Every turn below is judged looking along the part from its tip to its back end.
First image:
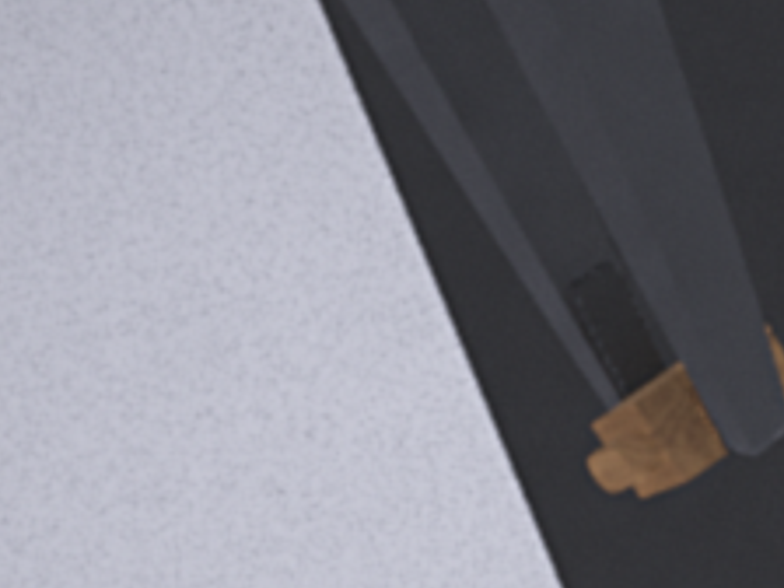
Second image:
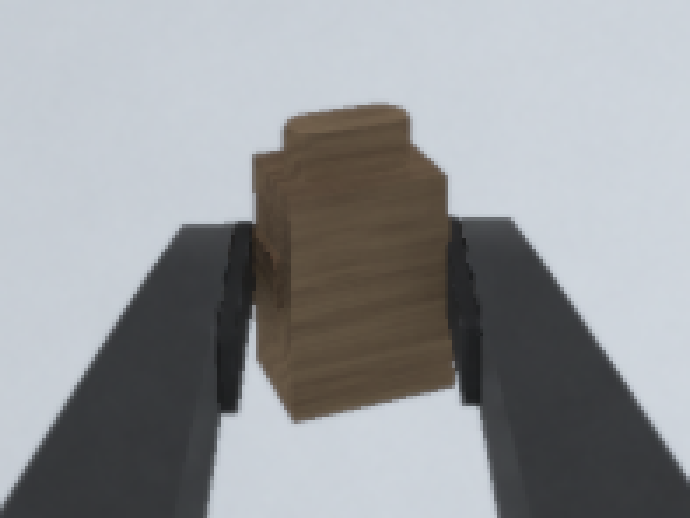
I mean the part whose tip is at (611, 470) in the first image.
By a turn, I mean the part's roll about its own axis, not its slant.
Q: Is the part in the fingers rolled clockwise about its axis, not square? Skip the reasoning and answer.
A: No
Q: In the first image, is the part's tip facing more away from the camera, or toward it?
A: Toward
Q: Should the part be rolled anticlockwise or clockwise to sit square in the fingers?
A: Clockwise
